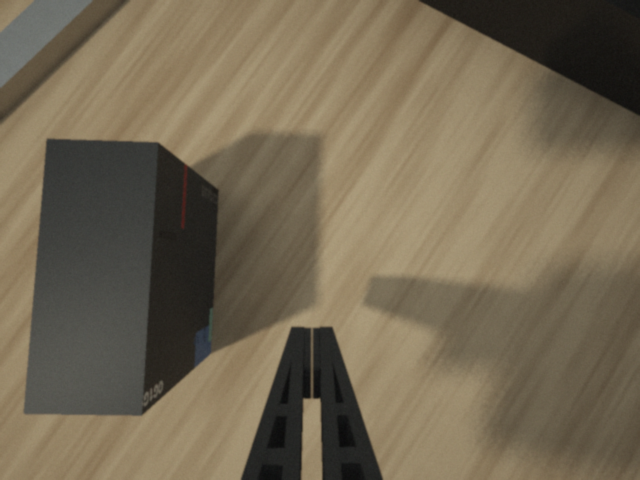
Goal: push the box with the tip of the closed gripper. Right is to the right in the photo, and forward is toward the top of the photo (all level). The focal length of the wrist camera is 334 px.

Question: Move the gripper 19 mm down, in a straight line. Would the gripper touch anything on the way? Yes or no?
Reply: No

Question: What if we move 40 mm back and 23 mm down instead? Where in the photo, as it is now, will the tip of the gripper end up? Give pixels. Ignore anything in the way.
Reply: [311, 447]

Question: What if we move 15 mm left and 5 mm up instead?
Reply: [253, 345]
